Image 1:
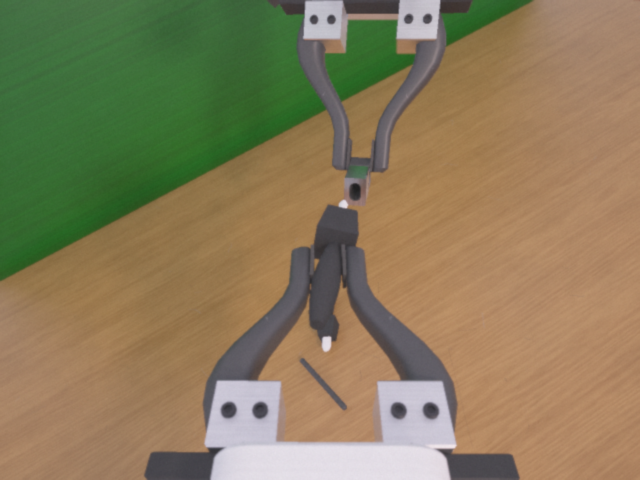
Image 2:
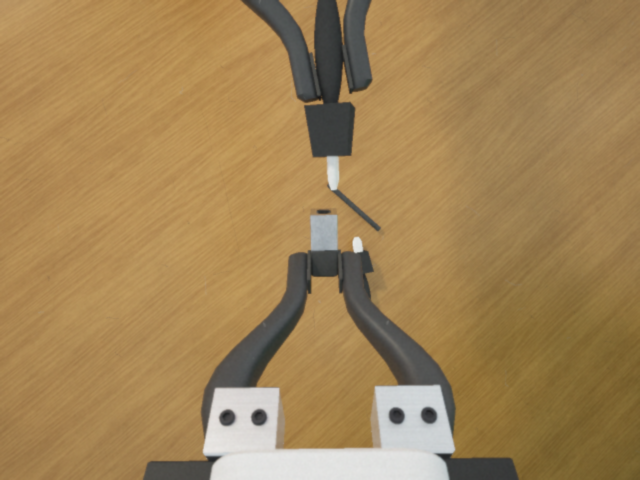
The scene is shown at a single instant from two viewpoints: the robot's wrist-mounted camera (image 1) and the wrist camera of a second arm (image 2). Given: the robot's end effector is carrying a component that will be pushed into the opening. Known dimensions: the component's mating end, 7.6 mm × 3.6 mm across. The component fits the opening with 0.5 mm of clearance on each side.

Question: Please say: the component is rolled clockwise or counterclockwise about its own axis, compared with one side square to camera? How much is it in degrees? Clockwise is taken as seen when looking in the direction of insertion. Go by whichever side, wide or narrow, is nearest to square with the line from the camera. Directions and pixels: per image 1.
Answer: 0°

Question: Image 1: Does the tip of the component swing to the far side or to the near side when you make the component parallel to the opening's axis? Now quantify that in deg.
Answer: Far side, 4°

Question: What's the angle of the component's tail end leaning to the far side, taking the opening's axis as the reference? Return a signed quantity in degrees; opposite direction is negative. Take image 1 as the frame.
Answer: 4

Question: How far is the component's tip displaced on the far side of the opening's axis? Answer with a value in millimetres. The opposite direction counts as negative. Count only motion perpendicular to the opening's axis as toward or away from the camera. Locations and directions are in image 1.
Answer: 3

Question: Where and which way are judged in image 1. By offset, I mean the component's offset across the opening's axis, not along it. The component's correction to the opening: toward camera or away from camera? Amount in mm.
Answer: Toward camera, 3 mm.

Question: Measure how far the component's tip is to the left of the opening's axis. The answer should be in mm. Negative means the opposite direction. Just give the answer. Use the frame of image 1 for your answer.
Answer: 4

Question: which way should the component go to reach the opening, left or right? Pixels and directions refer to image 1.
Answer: right

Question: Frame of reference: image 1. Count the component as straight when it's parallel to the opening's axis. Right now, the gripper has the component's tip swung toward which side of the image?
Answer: Left

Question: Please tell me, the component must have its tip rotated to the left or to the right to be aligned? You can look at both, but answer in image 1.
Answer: To the right.

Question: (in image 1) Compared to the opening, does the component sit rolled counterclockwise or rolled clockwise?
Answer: Clockwise

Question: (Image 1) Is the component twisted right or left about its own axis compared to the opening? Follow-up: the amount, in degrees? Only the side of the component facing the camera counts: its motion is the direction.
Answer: Right, 10°
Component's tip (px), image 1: (343, 203)
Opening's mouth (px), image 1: (355, 192)
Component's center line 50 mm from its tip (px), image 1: (326, 282)
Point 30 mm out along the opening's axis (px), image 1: (345, 227)
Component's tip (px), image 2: (333, 189)
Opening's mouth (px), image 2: (323, 211)
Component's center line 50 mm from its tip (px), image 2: (328, 48)
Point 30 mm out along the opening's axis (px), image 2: (321, 129)
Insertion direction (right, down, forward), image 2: [0.02, 0.97, 0.25]
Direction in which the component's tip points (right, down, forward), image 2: [0.05, 0.98, 0.18]
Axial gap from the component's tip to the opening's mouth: 8 mm
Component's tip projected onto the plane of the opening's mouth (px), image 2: (334, 210)
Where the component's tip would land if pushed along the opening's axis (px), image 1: (346, 194)

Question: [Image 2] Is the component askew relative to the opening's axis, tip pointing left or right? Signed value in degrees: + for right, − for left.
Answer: 1
